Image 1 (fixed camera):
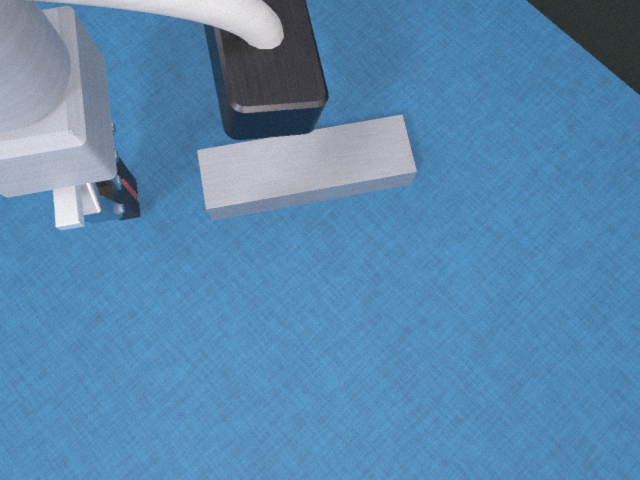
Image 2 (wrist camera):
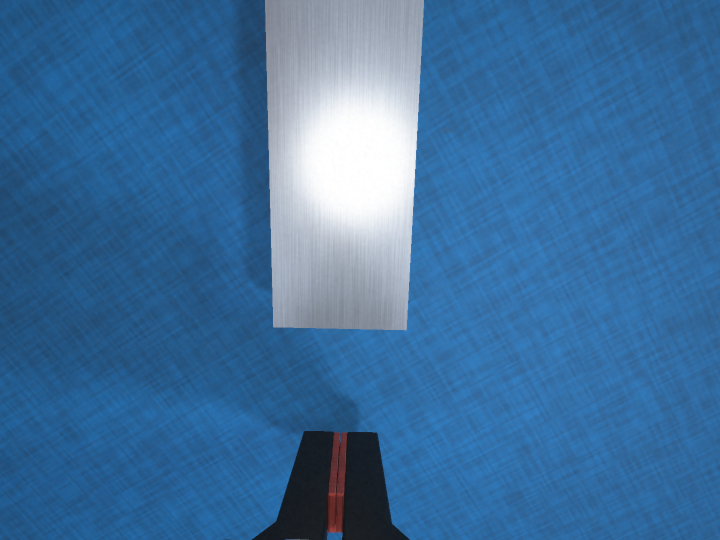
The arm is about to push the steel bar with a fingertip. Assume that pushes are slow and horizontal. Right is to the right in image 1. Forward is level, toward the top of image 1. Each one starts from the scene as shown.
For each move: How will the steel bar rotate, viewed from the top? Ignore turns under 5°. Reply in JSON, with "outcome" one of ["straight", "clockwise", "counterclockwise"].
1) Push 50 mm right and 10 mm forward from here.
{"outcome": "straight"}
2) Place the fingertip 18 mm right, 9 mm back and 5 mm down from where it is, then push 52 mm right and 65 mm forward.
{"outcome": "clockwise"}
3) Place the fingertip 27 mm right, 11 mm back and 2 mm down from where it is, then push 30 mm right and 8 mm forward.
{"outcome": "straight"}
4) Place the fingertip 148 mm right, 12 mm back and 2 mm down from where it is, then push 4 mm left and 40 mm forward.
{"outcome": "counterclockwise"}
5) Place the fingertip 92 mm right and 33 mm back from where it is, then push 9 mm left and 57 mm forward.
{"outcome": "clockwise"}
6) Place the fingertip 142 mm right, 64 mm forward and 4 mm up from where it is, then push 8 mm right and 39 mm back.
{"outcome": "clockwise"}
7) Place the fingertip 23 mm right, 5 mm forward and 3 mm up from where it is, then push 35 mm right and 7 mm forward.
{"outcome": "straight"}
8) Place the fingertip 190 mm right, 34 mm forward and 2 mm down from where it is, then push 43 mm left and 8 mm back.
{"outcome": "straight"}
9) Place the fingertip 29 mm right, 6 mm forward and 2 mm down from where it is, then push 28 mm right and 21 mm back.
{"outcome": "counterclockwise"}
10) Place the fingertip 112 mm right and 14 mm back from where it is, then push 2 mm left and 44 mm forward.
{"outcome": "counterclockwise"}
